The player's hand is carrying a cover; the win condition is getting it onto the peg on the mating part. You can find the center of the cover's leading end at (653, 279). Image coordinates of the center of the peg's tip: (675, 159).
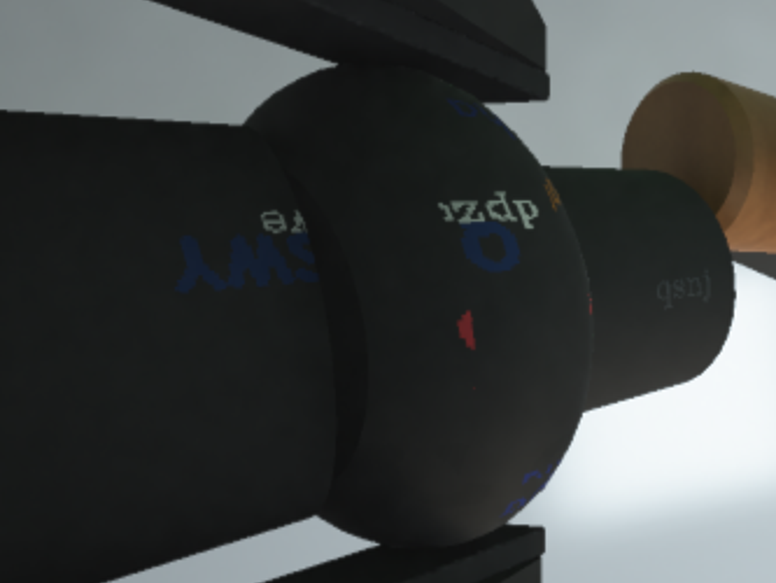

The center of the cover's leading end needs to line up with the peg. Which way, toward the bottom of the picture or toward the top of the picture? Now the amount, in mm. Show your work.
Leading end at (653, 279), peg at (675, 159)
Gap along the axis ≈ 1.2 mm
Pushed straight on, it lands at (661, 279)
Its miss has a component of 121.0 px toward the bottom of the picture
Scale that way ≈ 9.19 px/mm
Offset = 121.0 / 9.19 = 13.2 mm
Answer: up, 13.2 mm
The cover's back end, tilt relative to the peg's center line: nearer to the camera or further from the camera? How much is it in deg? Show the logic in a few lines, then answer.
Leading end at (653, 279)
30 mm back along its center line: (347, 318)
If it were straight, that would be at (346, 281)
The difference has a component of 0.8 px further from the camera
At about 7.67 px/mm, that's 0.8 / 7.67 = 0.1 mm
Its back end leans asin(0.1 / 30) = 0° that way
Answer: 0°
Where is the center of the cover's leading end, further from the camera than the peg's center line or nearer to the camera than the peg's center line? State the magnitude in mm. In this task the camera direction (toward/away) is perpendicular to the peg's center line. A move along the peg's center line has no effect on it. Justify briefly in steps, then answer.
Leading end at (653, 279), peg at (675, 159)
Gap along the axis ≈ 1.2 mm
Pushed straight on, it lands at (661, 279)
Its miss has a component of 7.4 px further from the camera
Scale that way ≈ 6.83 px/mm
Offset = 7.4 / 6.83 = 1.1 mm
Answer: further, 1.1 mm
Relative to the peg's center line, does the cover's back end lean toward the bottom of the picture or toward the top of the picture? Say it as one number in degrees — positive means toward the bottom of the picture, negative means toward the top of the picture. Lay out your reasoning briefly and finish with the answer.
Leading end at (653, 279)
30 mm back along its center line: (347, 318)
If it were straight, that would be at (346, 281)
The difference has a component of 37.3 px toward the bottom of the picture
At about 13.27 px/mm, that's 37.3 / 13.27 = 2.8 mm
Its back end leans asin(2.8 / 30) = 5° that way, so its leading end points toward the top of the picture
Answer: 5
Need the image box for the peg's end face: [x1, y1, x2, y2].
[621, 81, 735, 235]
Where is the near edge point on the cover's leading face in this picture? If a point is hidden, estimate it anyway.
(737, 291)
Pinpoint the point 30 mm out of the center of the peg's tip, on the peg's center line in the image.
(376, 104)
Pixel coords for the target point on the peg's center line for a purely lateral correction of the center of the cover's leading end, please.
(667, 157)
